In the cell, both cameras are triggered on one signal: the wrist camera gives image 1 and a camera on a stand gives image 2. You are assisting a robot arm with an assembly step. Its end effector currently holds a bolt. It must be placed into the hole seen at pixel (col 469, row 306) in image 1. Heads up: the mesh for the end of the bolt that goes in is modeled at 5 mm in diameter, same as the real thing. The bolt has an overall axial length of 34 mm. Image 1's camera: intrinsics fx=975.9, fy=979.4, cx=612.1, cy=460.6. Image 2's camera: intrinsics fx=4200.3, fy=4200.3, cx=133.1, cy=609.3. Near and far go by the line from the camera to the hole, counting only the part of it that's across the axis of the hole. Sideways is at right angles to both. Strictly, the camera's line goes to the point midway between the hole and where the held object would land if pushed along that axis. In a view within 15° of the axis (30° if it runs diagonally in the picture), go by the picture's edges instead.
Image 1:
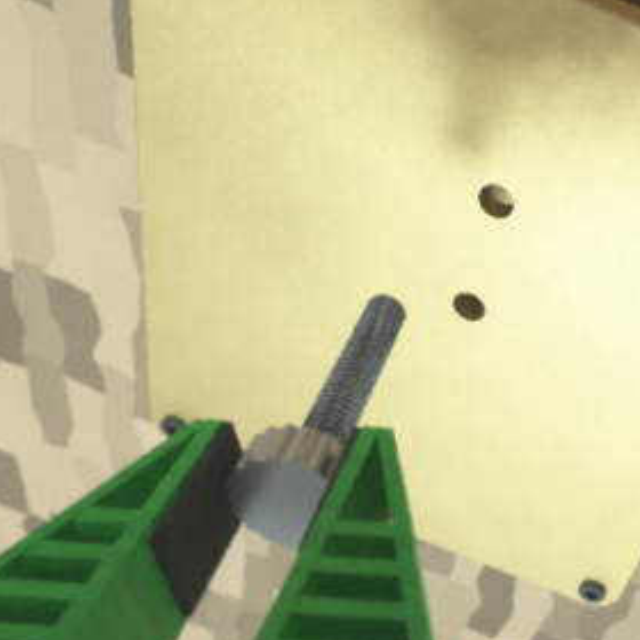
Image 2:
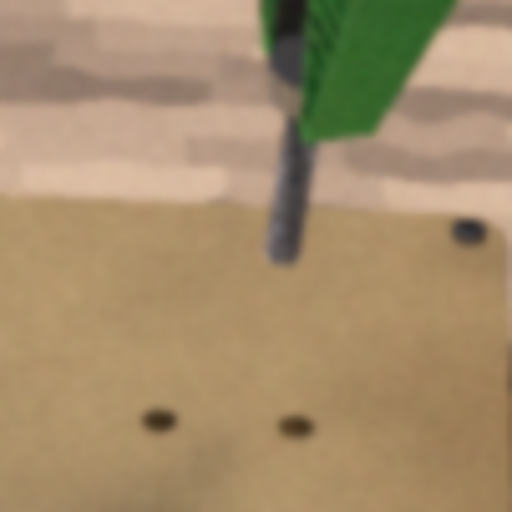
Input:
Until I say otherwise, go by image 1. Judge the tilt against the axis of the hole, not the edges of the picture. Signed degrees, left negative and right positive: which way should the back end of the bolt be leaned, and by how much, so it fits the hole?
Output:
-5°

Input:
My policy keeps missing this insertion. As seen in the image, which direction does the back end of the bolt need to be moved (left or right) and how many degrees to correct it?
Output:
Left, 5 degrees

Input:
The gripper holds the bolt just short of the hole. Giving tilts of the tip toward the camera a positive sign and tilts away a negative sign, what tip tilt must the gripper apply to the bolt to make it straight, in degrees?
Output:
+6°

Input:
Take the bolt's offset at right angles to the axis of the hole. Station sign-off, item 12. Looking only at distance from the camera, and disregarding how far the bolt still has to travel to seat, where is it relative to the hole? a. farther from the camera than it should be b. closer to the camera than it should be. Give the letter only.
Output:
b

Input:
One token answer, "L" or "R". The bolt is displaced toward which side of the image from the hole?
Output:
L

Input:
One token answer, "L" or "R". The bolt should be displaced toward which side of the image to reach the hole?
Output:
R

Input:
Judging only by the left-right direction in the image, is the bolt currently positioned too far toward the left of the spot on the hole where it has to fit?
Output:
Yes
